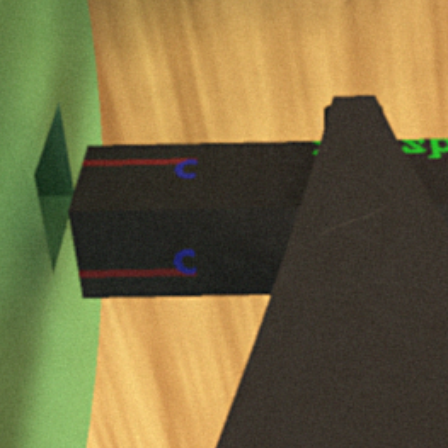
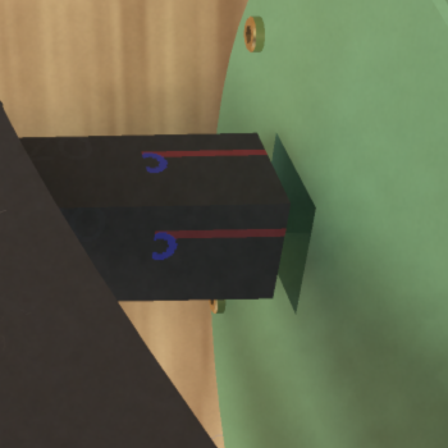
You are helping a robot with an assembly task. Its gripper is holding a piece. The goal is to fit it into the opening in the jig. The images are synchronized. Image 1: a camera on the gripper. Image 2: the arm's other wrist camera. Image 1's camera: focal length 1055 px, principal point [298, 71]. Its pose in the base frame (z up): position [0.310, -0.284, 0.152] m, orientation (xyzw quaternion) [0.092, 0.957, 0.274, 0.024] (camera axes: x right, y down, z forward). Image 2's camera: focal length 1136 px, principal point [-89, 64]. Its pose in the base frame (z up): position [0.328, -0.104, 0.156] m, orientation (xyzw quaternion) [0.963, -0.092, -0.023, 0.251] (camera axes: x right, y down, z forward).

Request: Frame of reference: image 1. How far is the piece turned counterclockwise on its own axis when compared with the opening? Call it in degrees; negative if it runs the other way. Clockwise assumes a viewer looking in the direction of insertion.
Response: -1
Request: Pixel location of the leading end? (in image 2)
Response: [265, 214]
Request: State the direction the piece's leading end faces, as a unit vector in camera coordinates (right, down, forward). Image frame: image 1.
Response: [-1.00, 0.02, 0.01]
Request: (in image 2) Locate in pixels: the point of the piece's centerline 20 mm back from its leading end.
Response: [107, 217]
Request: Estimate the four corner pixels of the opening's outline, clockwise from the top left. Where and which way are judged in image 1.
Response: [59, 101], [75, 195], [53, 274], [33, 175]
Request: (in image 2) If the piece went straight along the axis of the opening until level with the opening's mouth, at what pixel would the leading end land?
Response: [297, 213]
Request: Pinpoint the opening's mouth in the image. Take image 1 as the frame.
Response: [56, 186]
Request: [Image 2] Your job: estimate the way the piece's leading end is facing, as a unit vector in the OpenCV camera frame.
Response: [1.00, -0.02, -0.01]
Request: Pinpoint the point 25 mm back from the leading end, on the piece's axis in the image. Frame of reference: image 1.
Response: [267, 217]
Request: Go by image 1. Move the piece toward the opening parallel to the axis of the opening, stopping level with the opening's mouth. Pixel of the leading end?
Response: [55, 221]
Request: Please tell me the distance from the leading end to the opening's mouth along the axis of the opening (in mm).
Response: 4 mm
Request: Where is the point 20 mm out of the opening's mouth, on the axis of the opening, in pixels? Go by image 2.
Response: [132, 224]
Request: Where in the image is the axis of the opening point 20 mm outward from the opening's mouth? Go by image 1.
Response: [201, 183]
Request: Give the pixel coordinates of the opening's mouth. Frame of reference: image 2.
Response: [285, 221]
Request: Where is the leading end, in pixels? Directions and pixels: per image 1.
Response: [85, 220]
